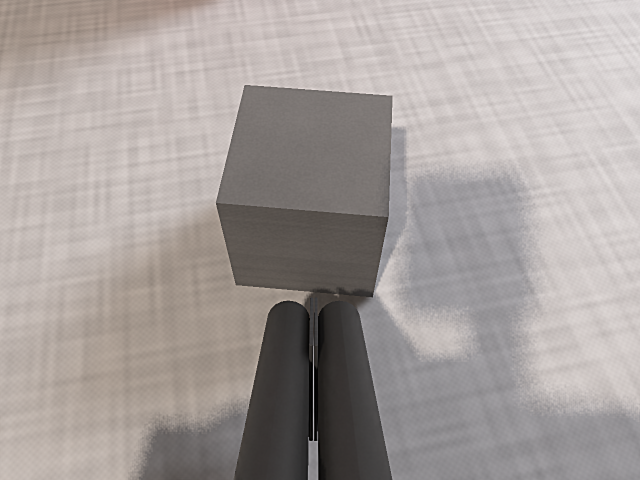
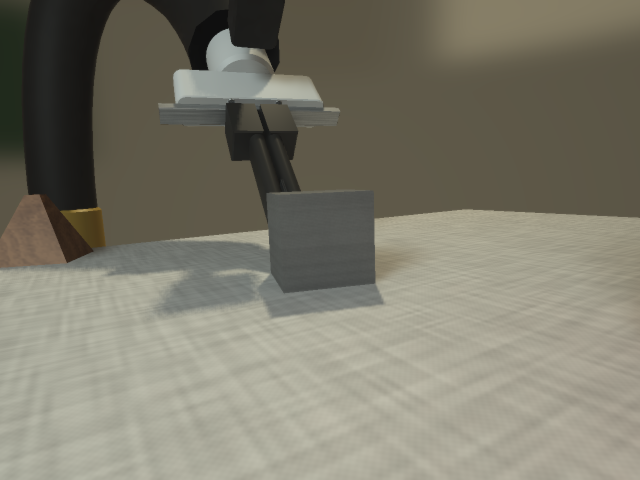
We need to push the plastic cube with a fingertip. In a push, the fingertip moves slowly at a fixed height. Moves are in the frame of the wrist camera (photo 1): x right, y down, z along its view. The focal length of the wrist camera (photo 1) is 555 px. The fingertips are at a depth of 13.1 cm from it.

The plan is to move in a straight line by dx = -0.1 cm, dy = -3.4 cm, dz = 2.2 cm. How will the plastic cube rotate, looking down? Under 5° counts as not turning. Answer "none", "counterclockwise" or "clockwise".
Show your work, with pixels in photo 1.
The push goes from (313, 338) to (311, 201).
In photo 1, it goes mostly up.
The center of mass is at (310, 194). Projected to the push's height, it's at (310, 188).
The push's line passes through the center of mass.
Pushing up, through the center of mass, slides it with almost no turn.
Answer: none

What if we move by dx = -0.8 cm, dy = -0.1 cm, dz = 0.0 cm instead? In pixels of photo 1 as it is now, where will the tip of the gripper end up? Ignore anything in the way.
(277, 335)

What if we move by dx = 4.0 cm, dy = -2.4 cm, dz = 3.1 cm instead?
(451, 238)

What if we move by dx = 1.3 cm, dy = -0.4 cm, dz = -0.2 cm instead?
(368, 323)

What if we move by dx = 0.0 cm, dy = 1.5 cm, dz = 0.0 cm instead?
(313, 403)
